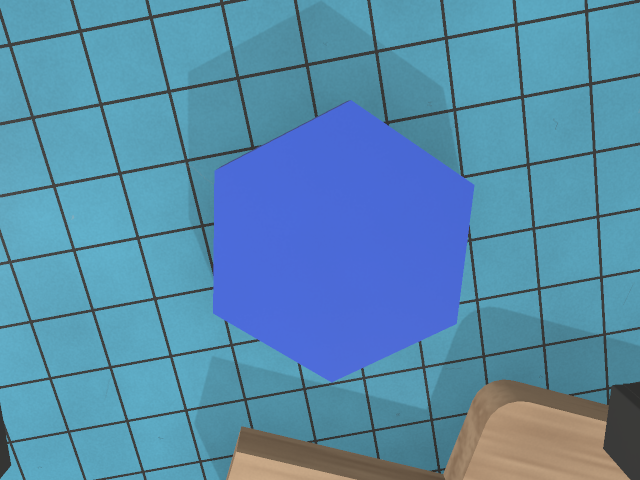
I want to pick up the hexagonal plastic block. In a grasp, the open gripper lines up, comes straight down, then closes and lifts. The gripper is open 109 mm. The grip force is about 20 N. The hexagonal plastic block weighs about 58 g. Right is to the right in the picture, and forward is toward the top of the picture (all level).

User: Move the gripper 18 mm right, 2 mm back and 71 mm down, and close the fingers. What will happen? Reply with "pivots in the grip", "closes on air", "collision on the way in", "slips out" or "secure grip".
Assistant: secure grip

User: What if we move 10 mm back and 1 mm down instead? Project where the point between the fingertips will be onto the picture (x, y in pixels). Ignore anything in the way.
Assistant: (310, 468)

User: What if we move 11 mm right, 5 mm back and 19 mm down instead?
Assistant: (357, 394)

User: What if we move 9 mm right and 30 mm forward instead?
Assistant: (365, 263)

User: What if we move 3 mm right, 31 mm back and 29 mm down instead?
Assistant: (323, 465)
